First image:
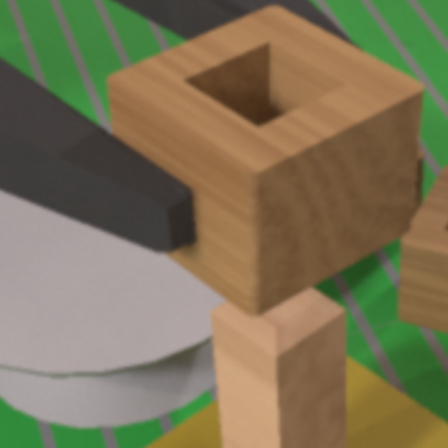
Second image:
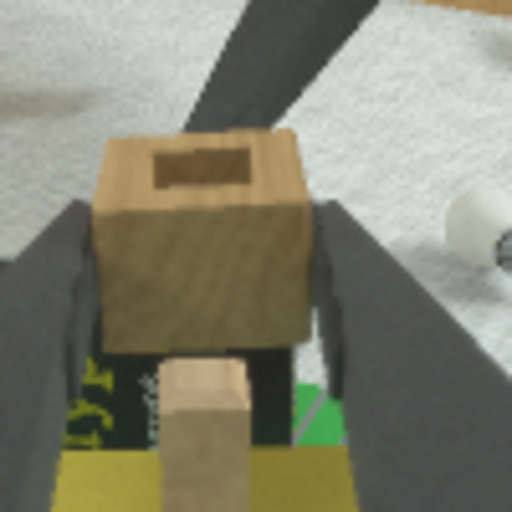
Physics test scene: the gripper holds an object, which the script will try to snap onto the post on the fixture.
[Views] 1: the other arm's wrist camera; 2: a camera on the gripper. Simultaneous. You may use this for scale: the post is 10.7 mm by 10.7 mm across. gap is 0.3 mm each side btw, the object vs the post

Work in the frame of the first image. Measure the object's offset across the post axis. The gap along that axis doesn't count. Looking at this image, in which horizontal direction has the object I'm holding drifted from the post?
To the left.

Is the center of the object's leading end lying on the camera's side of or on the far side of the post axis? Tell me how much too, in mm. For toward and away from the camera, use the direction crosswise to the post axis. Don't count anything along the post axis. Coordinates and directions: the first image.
0 mm
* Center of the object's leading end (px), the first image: [264, 225]
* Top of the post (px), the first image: [277, 297]
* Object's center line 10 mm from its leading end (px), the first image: [264, 143]
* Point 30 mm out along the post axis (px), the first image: [266, 58]
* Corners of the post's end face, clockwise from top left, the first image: [232, 298], [278, 268], [321, 297], [275, 328]
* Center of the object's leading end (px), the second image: [208, 302]
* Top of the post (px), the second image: [203, 373]
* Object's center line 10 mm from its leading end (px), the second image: [204, 224]
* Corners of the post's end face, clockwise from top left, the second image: [174, 358], [230, 357], [233, 387], [174, 388]
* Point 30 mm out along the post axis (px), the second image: [203, 138]
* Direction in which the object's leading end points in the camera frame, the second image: [0.05, 0.93, 0.35]
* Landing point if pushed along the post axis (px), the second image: [208, 376]
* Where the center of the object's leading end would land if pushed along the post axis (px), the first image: [267, 297]
